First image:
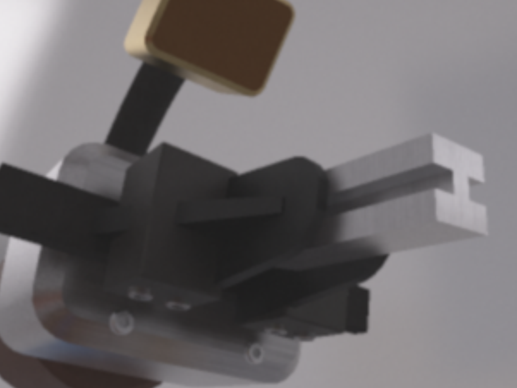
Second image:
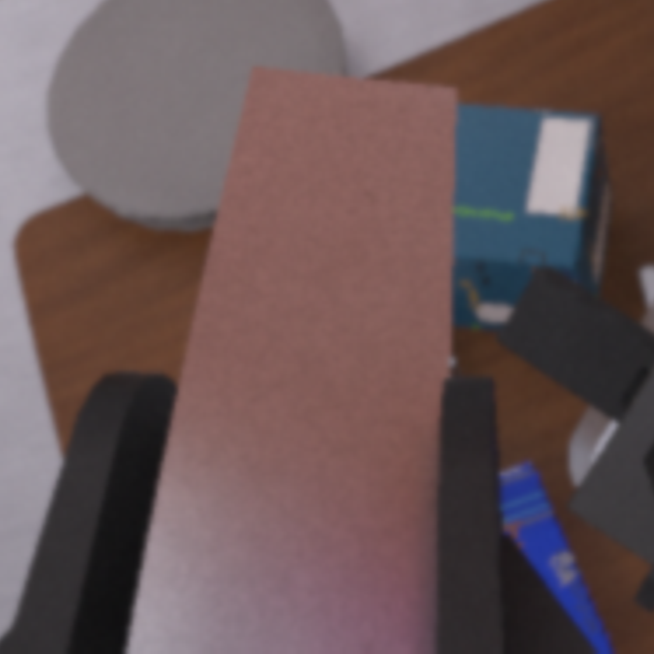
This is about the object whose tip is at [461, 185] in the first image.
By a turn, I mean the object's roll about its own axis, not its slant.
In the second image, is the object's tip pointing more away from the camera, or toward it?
Away

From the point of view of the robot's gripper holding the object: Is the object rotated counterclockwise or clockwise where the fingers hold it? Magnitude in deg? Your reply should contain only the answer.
Clockwise, 8.9°

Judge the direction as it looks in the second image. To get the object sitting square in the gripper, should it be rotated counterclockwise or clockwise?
Counterclockwise

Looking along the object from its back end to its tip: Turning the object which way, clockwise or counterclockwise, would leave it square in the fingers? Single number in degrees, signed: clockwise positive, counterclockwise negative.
-8.9

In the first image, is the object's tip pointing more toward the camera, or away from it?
Toward

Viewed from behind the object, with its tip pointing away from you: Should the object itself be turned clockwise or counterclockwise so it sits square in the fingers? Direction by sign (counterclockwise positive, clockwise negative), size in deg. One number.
8.9
